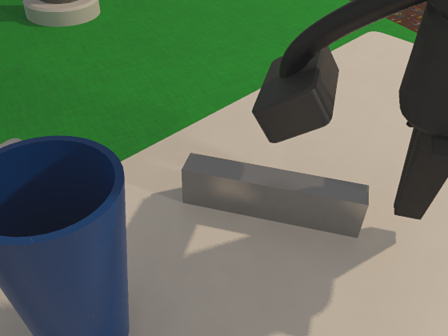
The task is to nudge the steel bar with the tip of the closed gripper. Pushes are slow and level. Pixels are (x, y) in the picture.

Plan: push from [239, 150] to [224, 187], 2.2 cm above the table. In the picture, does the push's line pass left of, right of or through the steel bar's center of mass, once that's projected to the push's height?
Left of it

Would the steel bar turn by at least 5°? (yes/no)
yes
